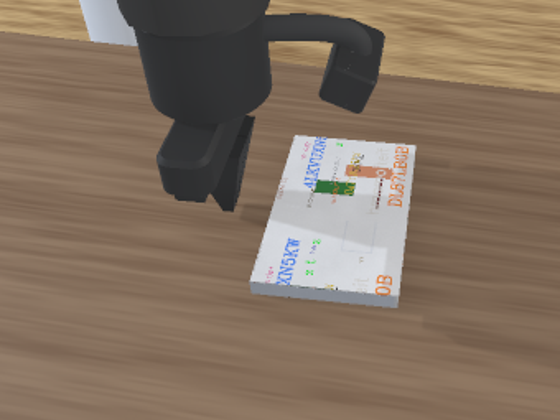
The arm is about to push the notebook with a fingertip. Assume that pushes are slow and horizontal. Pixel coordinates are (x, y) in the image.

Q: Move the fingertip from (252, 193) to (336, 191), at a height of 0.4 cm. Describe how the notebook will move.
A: It slides, and turns clockwise by about 15° (seen from above).
